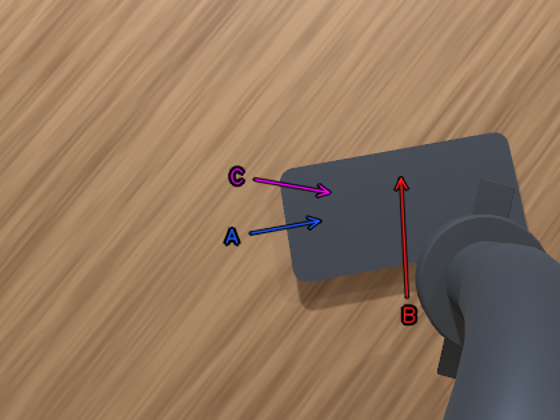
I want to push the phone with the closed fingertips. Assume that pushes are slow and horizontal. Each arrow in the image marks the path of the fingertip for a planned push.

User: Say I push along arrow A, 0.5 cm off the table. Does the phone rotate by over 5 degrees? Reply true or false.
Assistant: false
